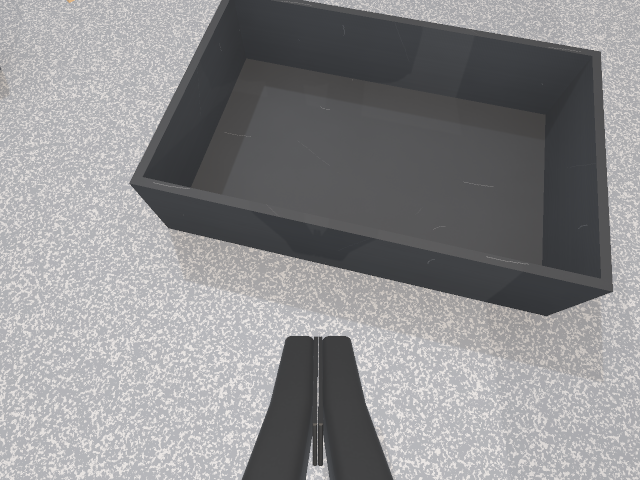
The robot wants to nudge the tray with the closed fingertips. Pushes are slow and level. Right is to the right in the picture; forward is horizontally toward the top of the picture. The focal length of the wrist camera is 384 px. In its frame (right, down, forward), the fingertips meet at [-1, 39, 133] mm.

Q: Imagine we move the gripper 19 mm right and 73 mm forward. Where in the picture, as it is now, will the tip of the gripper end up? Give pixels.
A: [363, 173]

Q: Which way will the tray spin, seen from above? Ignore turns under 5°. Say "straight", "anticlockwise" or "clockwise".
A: straight
